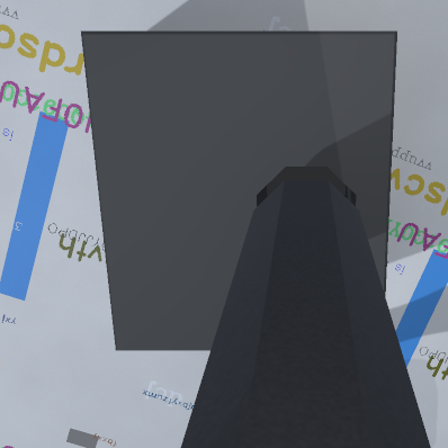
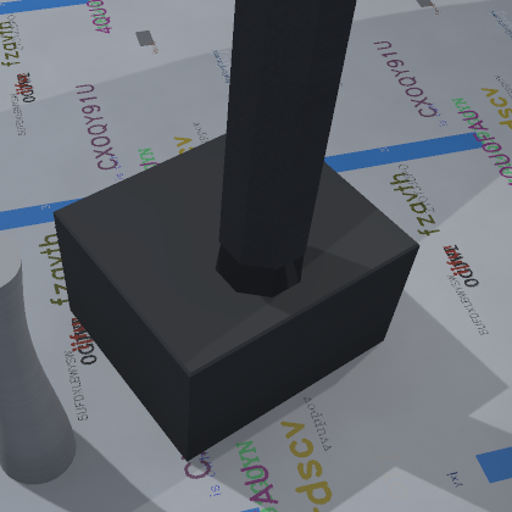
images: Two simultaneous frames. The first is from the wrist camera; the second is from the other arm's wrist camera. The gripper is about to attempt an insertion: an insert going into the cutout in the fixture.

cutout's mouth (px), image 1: [306, 214]
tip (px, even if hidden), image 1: [306, 229]
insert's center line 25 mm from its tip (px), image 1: [306, 262]
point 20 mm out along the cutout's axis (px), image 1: [306, 236]
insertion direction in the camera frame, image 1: [0.00, -0.26, 0.97]
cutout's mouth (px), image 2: [259, 262]
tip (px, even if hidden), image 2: [263, 237]
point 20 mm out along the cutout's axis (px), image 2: [264, 226]
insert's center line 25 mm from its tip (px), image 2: [270, 187]
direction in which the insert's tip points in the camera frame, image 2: [-0.02, 0.56, 0.83]
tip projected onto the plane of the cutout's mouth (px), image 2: [260, 262]
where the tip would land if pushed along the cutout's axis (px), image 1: [306, 214]
